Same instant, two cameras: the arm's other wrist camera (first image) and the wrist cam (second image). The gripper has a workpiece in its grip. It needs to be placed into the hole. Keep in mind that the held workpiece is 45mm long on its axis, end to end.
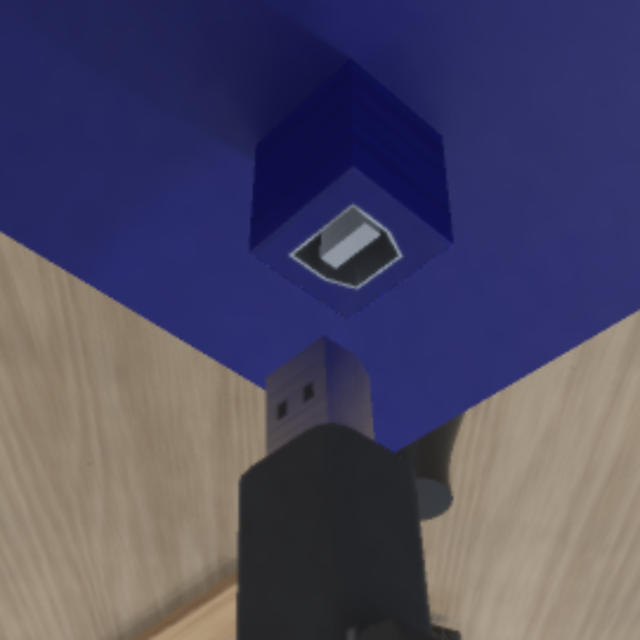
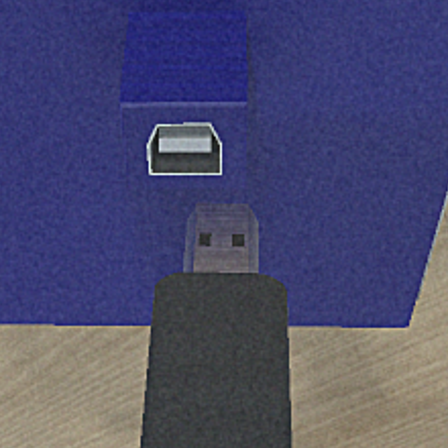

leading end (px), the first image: [321, 371]
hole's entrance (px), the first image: [350, 251]
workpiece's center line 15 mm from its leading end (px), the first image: [327, 501]
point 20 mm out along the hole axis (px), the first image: [353, 404]
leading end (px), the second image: [222, 224]
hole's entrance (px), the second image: [184, 149]
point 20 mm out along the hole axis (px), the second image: [179, 277]
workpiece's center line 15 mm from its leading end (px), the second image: [219, 331]
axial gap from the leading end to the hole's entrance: 13 mm
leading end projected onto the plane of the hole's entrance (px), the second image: [222, 146]
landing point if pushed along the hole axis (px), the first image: [322, 278]
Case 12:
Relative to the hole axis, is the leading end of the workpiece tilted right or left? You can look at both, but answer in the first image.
left
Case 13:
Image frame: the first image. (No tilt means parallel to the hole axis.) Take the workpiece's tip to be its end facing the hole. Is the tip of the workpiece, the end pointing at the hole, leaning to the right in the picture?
No
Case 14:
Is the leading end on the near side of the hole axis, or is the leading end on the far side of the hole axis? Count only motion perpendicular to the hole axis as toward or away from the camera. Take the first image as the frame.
far side
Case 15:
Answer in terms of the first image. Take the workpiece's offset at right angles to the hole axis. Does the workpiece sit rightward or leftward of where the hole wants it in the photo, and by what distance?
Leftward, 3 mm
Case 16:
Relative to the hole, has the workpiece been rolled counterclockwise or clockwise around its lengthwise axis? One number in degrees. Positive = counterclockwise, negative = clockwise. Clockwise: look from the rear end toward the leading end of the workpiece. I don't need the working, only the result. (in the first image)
-0.4
